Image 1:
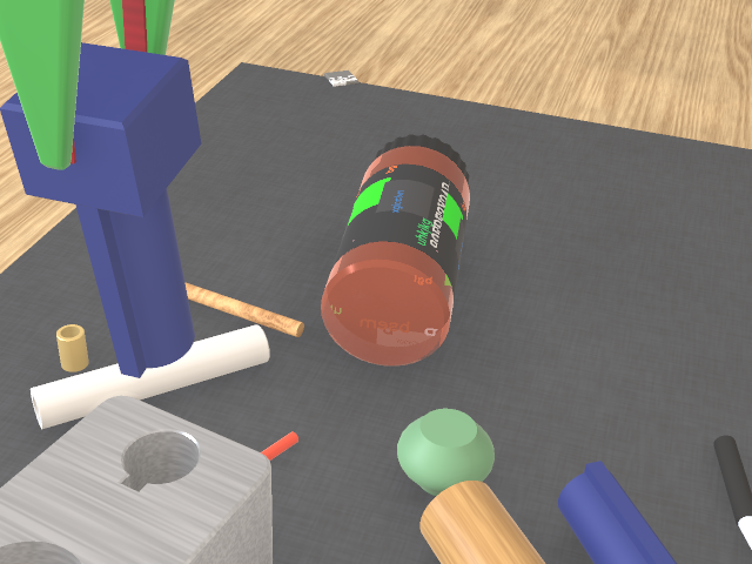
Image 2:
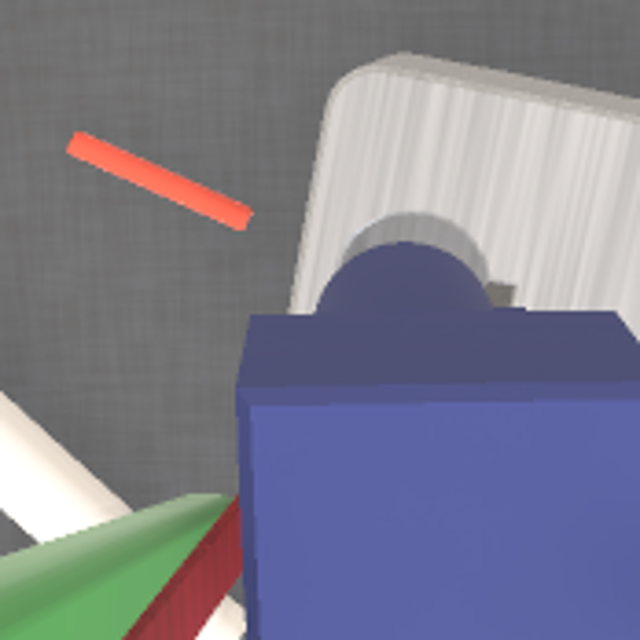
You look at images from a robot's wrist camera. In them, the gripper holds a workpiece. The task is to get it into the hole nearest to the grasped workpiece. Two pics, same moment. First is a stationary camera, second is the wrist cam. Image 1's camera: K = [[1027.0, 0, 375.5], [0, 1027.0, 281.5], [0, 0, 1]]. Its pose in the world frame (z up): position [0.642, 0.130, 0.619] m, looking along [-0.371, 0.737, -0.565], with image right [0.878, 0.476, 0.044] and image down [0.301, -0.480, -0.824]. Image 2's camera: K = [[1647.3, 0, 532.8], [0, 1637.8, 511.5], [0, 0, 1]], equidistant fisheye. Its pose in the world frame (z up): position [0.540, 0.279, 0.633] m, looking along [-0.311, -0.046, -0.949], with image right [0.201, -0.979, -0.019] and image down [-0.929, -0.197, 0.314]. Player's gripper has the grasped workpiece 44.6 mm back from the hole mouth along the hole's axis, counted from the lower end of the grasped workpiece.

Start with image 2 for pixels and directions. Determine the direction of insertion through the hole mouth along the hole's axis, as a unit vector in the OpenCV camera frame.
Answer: [0.02, -0.31, 0.95]
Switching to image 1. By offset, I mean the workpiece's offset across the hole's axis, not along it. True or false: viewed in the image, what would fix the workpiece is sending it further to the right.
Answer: False
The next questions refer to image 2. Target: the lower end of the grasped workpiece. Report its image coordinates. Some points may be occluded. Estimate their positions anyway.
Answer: (403, 330)
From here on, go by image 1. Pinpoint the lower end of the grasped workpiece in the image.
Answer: (155, 339)
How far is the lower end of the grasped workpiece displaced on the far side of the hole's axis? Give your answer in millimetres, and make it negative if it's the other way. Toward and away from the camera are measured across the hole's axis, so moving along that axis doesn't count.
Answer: -4.6
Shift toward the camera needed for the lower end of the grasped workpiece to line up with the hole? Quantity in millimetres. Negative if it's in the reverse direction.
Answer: -4.6
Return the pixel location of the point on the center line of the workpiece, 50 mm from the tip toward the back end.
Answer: (118, 179)
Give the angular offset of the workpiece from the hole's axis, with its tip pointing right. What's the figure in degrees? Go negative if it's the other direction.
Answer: 5
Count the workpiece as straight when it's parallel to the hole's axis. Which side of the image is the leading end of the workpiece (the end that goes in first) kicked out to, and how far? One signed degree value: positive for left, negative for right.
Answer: -5°
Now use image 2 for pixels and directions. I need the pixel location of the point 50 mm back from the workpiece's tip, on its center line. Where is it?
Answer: (431, 472)
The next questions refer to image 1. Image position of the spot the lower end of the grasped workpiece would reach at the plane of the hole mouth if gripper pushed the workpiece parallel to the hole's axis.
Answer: (167, 466)
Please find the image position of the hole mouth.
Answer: (161, 455)
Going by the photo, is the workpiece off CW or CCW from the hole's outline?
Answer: It's off 11° CCW.
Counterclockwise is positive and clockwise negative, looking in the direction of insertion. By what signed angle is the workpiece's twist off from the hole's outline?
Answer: +11°
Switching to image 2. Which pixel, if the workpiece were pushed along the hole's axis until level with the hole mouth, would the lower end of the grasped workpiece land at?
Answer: (435, 263)
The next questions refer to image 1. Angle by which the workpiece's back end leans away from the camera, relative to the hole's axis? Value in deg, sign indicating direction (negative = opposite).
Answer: -6
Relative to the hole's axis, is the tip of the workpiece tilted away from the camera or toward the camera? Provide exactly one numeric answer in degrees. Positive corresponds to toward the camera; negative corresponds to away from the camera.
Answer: -6
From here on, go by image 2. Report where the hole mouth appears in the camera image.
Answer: (411, 288)
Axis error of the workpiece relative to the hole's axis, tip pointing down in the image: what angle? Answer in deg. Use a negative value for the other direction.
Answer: -1
